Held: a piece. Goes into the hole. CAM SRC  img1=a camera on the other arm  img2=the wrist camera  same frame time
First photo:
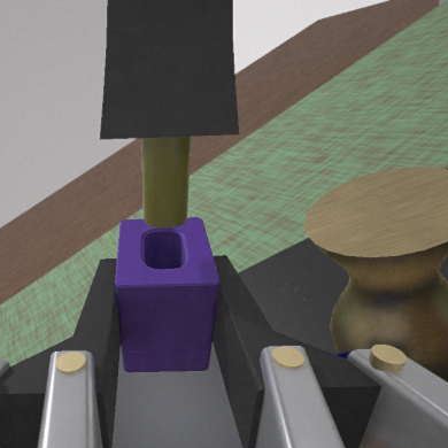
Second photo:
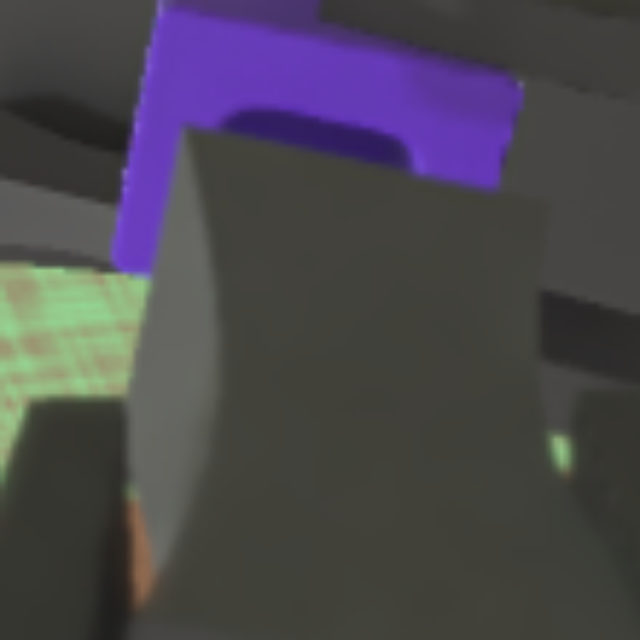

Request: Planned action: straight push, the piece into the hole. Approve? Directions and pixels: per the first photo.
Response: Yes. It's lined up and straight, so push it straight in.
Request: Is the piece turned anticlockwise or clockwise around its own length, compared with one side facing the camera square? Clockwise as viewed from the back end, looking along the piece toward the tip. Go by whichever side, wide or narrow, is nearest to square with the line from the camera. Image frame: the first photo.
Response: anticlockwise
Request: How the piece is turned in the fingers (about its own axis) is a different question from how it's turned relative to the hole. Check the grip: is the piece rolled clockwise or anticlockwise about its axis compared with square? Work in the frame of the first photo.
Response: clockwise
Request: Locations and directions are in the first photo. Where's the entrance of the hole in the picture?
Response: (163, 246)
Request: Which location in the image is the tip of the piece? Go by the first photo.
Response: (164, 210)
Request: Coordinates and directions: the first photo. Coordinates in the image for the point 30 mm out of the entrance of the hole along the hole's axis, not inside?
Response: (165, 119)
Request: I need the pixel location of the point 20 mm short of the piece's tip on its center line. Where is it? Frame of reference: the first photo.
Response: (164, 120)
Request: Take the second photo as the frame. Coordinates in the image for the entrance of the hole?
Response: (312, 180)
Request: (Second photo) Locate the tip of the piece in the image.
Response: (316, 222)
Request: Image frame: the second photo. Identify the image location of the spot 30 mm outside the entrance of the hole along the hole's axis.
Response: (325, 325)
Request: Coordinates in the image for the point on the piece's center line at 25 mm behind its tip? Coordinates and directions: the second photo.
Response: (328, 355)
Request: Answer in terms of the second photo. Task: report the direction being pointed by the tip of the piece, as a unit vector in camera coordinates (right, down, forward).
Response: [0.01, -0.49, 0.87]
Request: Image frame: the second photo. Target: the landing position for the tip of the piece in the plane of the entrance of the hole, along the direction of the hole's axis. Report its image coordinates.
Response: (312, 180)
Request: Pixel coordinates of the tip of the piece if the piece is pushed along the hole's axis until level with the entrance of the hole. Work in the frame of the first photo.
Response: (163, 246)
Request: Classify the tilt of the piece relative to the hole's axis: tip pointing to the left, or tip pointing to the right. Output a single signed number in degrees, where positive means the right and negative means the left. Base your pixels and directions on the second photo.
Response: 0.0
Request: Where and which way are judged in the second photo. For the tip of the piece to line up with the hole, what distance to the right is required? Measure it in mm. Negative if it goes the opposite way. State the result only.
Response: 0.0
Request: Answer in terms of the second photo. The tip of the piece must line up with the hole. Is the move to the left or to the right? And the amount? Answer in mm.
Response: 0.0 mm
